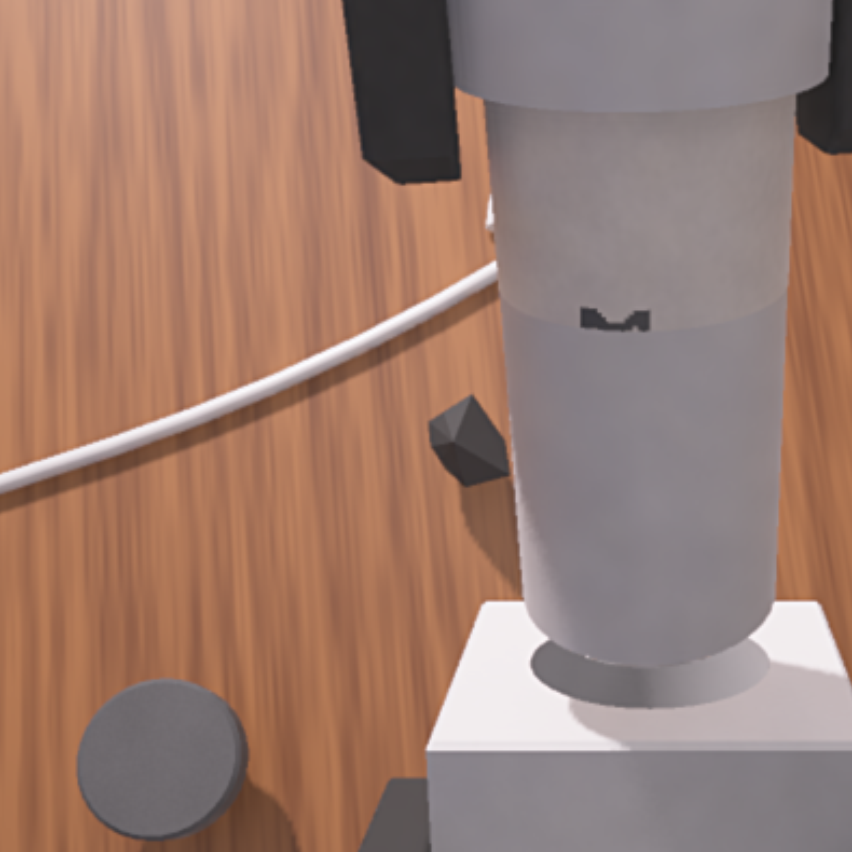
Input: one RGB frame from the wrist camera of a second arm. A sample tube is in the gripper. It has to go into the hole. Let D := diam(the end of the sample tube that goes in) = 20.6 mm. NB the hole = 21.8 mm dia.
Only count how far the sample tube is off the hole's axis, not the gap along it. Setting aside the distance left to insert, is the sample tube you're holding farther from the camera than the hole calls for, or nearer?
Nearer

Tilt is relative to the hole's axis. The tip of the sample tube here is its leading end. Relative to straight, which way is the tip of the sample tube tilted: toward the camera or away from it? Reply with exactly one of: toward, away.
away

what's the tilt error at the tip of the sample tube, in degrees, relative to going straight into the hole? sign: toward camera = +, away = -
-14°

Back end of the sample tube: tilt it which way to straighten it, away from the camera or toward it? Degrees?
Away from the camera, 14°
